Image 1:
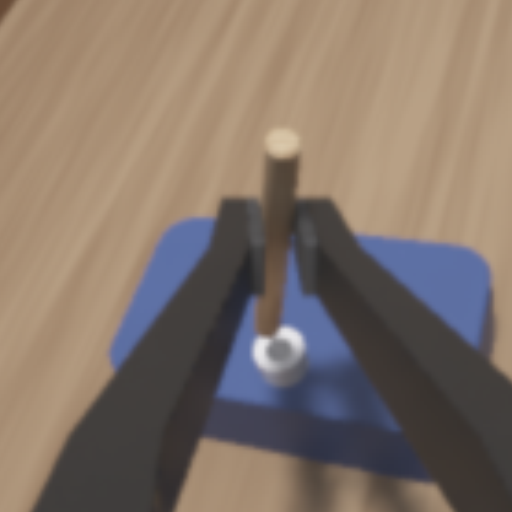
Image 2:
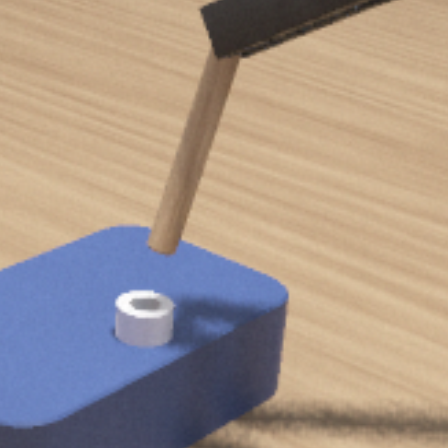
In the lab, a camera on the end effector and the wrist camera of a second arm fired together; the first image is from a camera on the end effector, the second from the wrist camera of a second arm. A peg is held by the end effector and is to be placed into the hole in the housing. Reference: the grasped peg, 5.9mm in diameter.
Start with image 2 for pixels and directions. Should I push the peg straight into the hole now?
No. Swing the peg's upper end 14° left and 9° to the near side, pivoting on its lower end. Shift the peg 2 mm left and 1 mm to the far side. Then push it straight in.

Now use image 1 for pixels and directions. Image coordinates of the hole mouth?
(278, 349)

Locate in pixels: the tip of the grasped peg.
(267, 328)

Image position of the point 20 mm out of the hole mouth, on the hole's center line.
(260, 297)

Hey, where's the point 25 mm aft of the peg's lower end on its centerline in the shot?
(272, 273)

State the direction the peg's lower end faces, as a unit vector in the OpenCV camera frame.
[0.00, 0.56, 0.83]

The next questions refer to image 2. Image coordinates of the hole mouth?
(145, 303)

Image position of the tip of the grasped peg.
(160, 250)

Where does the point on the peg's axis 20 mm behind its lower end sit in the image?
(192, 152)

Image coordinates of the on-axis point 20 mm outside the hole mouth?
(151, 210)

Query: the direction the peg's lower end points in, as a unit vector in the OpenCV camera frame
[-0.32, 0.88, 0.35]

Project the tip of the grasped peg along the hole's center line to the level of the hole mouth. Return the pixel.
(156, 307)

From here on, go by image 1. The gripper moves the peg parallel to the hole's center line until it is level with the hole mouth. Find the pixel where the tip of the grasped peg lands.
(278, 358)

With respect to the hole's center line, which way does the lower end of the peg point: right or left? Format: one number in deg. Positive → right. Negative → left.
-10
